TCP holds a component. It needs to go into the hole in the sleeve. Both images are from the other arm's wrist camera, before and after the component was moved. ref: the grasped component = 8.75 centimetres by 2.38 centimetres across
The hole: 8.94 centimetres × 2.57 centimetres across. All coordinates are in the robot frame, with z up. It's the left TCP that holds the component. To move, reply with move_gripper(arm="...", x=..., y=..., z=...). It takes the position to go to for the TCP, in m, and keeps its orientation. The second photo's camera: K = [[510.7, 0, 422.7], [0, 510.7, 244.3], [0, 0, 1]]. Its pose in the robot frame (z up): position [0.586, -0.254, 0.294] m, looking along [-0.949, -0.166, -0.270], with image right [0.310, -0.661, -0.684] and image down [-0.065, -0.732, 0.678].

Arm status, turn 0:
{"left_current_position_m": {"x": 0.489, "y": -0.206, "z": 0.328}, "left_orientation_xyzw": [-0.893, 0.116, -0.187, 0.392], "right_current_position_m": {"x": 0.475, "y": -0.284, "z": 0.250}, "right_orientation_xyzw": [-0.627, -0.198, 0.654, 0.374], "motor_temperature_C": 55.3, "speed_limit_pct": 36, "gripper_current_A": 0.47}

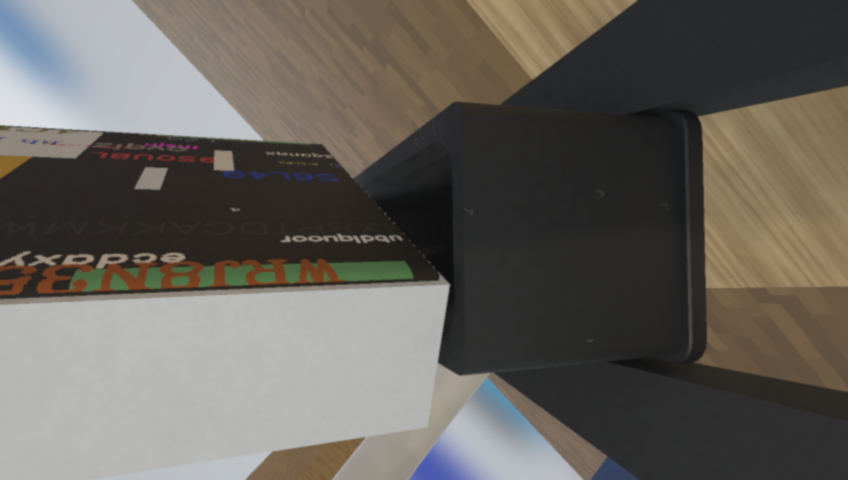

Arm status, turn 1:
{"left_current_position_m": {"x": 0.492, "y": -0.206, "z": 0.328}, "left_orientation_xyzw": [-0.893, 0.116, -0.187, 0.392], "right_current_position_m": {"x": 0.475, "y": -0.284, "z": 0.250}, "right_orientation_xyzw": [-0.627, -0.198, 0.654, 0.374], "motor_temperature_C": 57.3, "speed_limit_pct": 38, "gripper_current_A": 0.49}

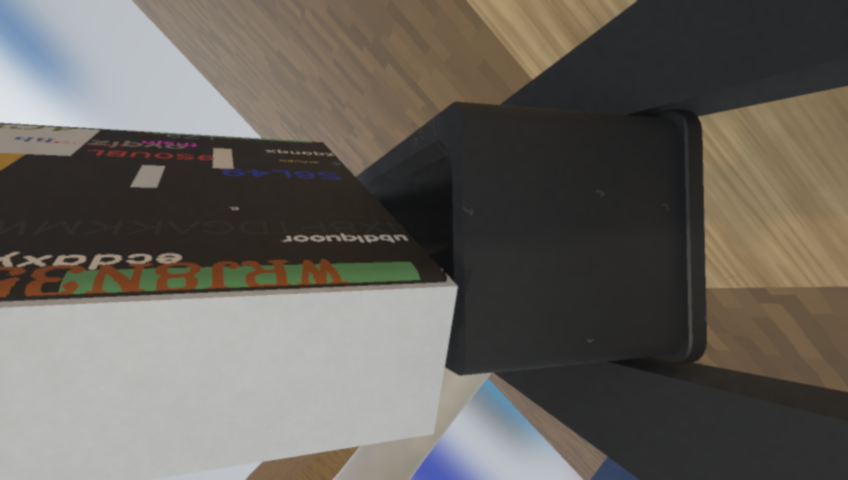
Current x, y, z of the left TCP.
{"x": 0.492, "y": -0.206, "z": 0.328}
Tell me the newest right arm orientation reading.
[-0.627, -0.198, 0.654, 0.374]
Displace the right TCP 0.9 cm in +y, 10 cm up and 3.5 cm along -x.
move_gripper(arm="right", x=0.440, y=-0.275, z=0.350)
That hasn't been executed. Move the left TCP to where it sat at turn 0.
move_gripper(arm="left", x=0.489, y=-0.206, z=0.328)
